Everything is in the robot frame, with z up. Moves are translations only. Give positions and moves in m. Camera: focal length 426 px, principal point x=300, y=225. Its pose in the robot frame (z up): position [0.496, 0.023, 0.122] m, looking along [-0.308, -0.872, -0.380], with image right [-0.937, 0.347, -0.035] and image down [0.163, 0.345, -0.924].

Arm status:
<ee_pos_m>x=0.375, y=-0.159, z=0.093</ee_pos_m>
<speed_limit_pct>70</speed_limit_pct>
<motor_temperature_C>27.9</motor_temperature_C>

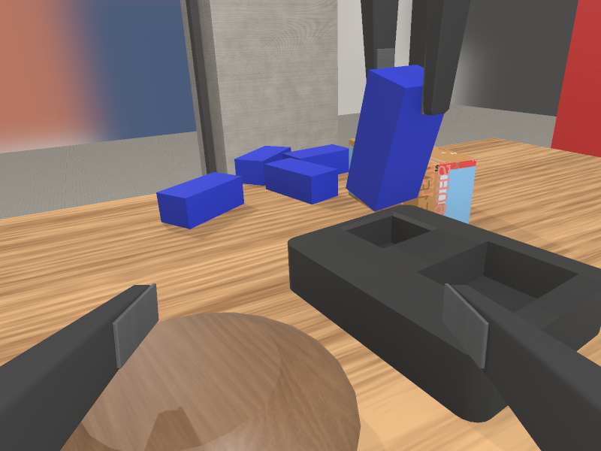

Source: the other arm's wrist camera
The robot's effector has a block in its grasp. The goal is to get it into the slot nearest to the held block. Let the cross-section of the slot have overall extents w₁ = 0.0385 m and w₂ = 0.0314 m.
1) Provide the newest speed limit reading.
70%

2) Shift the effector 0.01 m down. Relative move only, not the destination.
x=0.000, y=0.000, z=-0.010
